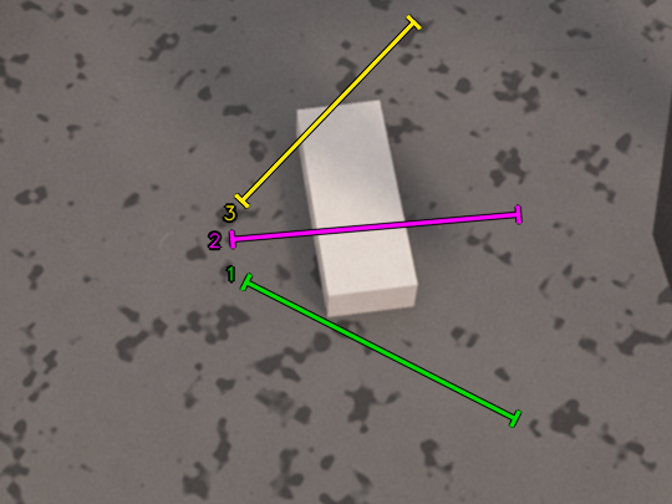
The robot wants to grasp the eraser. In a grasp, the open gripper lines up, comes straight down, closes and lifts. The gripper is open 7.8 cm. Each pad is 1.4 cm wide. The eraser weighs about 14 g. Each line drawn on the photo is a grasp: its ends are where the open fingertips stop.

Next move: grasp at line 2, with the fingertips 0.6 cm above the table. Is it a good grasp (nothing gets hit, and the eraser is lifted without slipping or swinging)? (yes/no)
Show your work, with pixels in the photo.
Open fingertips: [232, 239] and [518, 214]
Way in: clear.
The fingers overlap it by 0.7 cm from their tips.
Width at the pads: 2.3 cm
Once gripped, the pads press on it head-on.
Weight: about 14 g
Center of mass: [354, 206], 0.7 cm horizontally from the middle of where it's gripped
The pads can hold that.
Answer: yes
